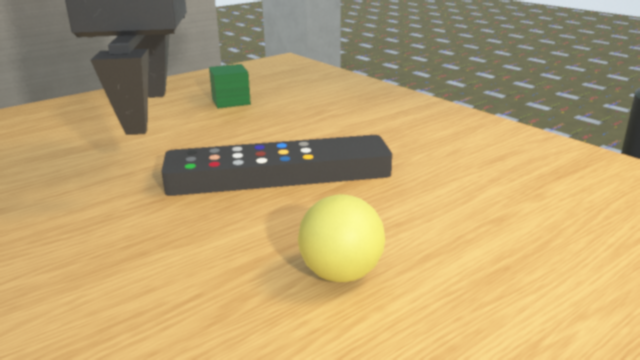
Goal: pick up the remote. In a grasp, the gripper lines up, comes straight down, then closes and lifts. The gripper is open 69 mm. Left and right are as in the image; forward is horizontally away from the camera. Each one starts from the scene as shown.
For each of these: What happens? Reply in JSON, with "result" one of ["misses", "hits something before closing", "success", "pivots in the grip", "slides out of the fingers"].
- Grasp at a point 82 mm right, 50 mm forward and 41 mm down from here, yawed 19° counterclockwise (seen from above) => {"result": "hits something before closing"}
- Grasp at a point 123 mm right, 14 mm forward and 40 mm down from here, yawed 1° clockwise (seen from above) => {"result": "success"}
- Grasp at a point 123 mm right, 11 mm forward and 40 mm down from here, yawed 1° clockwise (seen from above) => {"result": "success"}
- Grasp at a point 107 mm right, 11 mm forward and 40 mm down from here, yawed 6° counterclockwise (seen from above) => {"result": "success"}
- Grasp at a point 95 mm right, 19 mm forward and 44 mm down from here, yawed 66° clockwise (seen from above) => {"result": "hits something before closing"}
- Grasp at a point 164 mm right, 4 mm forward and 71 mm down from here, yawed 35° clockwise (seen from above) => {"result": "hits something before closing"}
